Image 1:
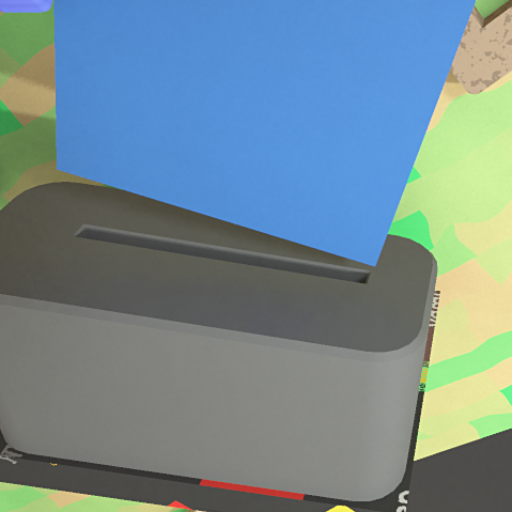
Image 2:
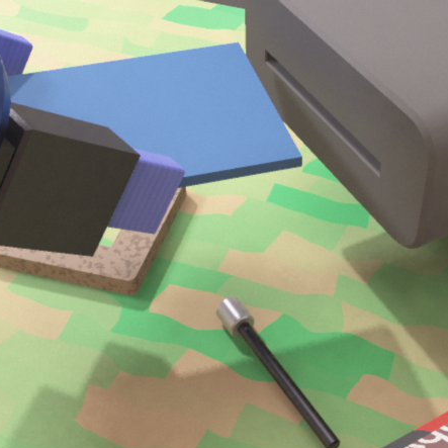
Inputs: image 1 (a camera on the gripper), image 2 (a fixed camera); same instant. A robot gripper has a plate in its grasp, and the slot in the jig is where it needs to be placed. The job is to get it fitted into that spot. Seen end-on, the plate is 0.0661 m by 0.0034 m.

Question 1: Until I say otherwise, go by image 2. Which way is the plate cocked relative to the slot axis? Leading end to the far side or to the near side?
near side
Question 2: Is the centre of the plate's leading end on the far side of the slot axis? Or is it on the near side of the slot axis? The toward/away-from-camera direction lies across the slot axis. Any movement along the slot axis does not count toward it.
near side
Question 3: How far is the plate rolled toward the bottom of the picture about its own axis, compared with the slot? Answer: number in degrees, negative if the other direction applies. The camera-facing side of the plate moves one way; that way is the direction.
-3
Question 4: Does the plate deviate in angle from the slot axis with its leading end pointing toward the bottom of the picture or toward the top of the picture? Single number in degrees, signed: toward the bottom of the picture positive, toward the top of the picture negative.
9
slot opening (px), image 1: (225, 253)
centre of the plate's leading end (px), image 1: (226, 216)
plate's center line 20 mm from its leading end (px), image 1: (240, 137)
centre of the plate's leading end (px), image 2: (267, 98)
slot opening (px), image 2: (318, 108)
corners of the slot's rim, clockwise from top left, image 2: (265, 50), (380, 163), (378, 175), (265, 61)
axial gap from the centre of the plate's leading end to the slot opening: 15.6 mm
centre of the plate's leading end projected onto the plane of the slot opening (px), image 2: (312, 83)
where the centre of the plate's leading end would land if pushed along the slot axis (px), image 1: (230, 273)
